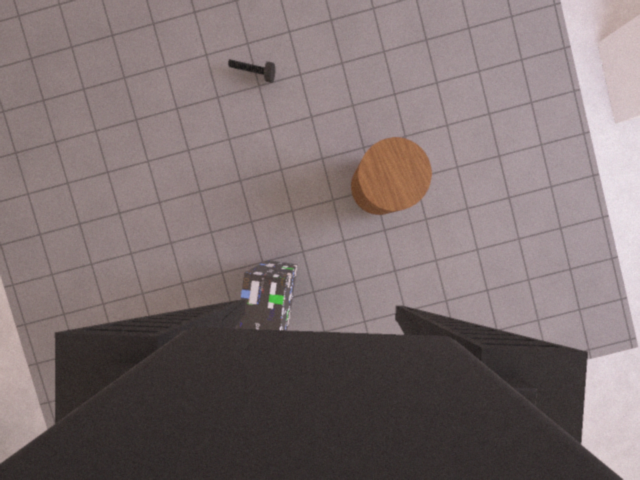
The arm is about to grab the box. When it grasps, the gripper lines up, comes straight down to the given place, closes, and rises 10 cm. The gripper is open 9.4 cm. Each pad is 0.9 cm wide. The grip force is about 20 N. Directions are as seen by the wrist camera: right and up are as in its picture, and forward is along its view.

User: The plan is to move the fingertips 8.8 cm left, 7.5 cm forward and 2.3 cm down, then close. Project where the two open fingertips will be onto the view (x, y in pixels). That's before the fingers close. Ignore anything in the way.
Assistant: (173, 310) and (275, 314)

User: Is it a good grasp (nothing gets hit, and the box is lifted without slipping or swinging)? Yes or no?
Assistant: No
